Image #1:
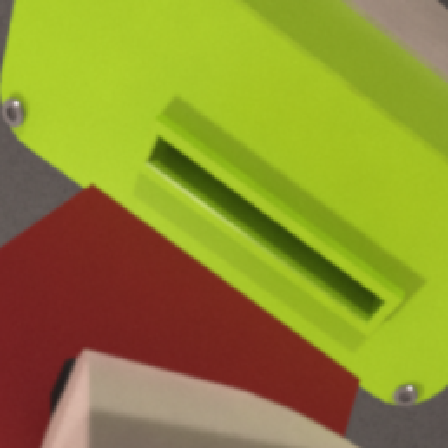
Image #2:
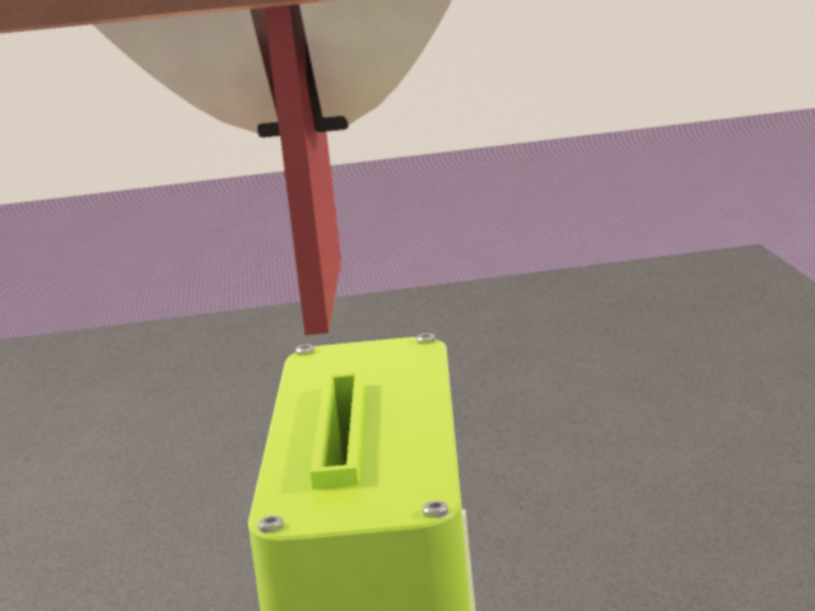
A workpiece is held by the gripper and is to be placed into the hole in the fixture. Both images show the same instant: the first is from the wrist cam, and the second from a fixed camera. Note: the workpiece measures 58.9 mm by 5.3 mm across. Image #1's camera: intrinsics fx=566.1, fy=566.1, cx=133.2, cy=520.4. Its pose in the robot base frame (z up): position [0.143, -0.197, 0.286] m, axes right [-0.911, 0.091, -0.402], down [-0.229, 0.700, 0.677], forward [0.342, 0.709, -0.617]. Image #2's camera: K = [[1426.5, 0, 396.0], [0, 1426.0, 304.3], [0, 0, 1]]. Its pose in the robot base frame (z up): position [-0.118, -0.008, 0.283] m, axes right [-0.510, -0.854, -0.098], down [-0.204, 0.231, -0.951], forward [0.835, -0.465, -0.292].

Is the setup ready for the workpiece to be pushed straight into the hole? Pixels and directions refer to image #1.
Yes. It's lined up and straight, so guide it straight in.
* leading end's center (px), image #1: (222, 294)
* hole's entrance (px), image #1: (266, 232)
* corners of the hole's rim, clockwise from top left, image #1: (158, 136), (385, 302), (366, 322), (147, 162)
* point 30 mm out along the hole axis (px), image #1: (224, 292)
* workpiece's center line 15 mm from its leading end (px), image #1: (194, 333)
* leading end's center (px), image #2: (324, 295)
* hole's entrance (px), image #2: (339, 416)
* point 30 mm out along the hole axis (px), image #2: (325, 299)
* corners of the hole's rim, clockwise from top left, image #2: (333, 376), (354, 374), (346, 464), (321, 466)
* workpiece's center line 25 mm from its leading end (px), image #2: (312, 192)
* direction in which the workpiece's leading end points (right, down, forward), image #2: [0.10, 0.95, 0.29]
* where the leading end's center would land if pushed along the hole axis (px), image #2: (339, 416)
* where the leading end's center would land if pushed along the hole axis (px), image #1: (266, 232)
